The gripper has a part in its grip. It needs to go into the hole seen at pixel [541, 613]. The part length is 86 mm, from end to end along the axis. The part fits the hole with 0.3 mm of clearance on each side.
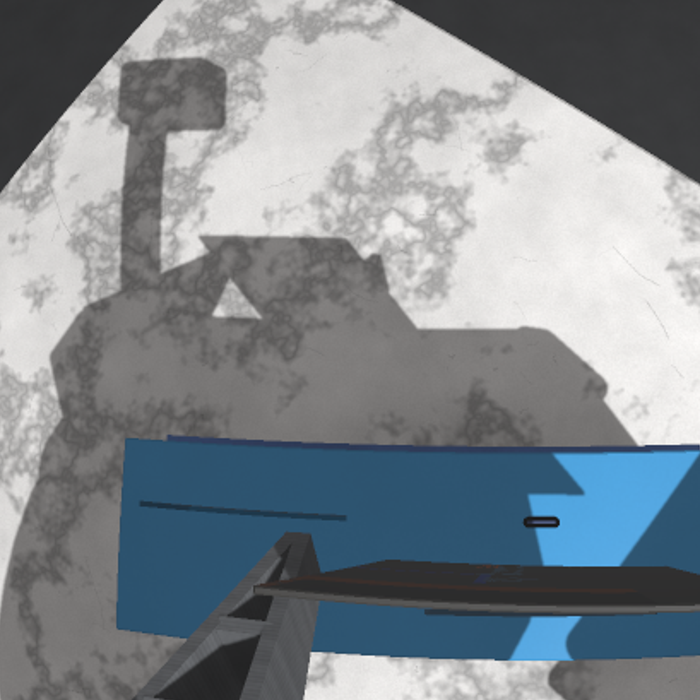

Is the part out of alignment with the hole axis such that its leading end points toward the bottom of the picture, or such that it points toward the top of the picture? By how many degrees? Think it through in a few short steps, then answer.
Leading end at (527, 567)
50 mm back along its center line: (526, 584)
If it were straight, that would be at (526, 584)
The difference has a component of 0.0 px toward the bottom of the picture
At about 7.14 px/mm, that's 0.0 / 7.14 = 0.0 mm
Its back end leans asin(0.0 / 50) = 0° that way
=> 0°
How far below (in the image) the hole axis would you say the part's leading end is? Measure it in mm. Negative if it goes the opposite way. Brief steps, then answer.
Leading end at (527, 567), hole at (541, 613)
Gap along the axis ≈ 36.0 mm
Pushed straight in, it lands at (527, 560)
Its miss has a component of 53.3 px toward the top of the picture
Scale that way ≈ 4.17 px/mm
Offset = 53.3 / 4.17 = 12.8 mm
=> -12.8
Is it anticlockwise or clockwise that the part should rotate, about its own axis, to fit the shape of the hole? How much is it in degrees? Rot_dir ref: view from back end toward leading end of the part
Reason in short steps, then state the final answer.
Across its leading end, its midline runs from (395, 562) to (659, 568)
Matched to the hole, that would run from (395, 564) to (659, 565)
So it's rolled about 1° clockwise
=> 1° anticlockwise
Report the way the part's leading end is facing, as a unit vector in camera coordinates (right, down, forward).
[0.03, 0.32, 0.95]
